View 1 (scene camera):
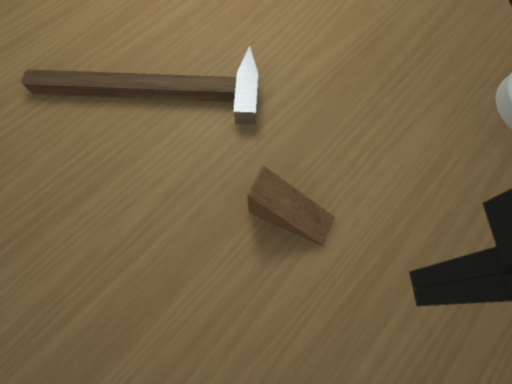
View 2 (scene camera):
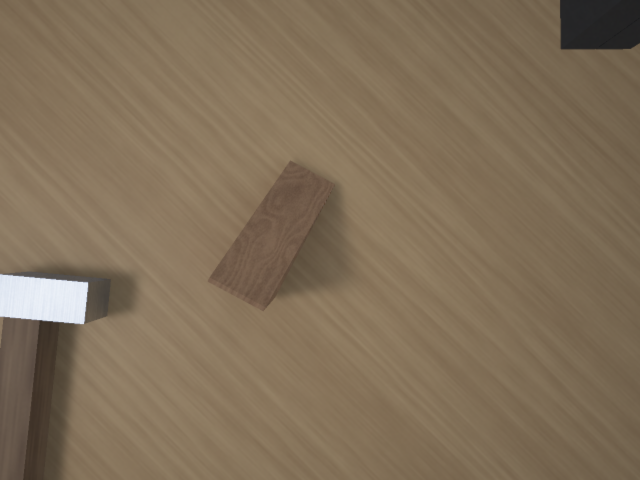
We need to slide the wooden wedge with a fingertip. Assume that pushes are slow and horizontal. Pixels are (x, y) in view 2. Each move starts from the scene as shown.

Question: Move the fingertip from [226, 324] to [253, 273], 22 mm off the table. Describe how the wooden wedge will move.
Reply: It slides along with almost no turn.

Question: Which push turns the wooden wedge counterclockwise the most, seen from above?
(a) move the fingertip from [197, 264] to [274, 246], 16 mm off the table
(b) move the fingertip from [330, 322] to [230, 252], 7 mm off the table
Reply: (a)

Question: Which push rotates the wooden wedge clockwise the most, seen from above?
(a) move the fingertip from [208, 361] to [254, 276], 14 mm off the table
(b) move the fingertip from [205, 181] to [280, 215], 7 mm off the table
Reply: (b)
